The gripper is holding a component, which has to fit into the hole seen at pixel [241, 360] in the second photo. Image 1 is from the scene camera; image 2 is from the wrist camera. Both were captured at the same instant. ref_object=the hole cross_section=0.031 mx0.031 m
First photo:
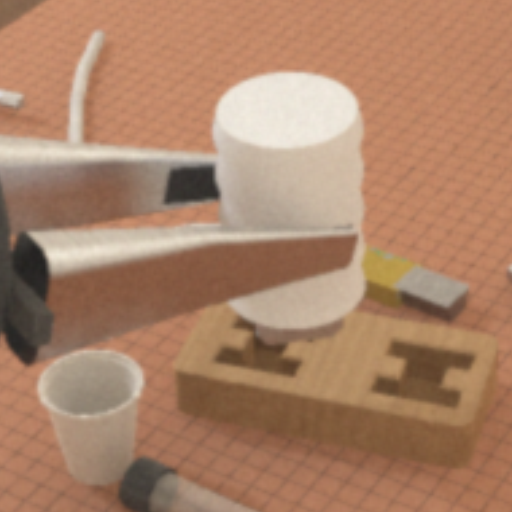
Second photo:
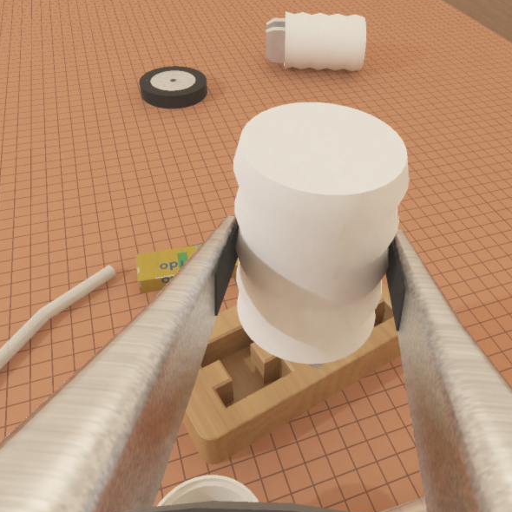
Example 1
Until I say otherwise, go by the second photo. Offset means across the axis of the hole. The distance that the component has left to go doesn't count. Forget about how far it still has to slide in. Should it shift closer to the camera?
No

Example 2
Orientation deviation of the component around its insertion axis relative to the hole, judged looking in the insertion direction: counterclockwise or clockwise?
counterclockwise

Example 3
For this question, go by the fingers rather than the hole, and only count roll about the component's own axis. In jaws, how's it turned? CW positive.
+26°

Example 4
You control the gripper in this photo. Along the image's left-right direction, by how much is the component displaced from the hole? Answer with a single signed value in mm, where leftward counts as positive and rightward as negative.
-25 mm

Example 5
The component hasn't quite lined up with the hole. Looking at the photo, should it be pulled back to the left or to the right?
It should be pulled back to the left.
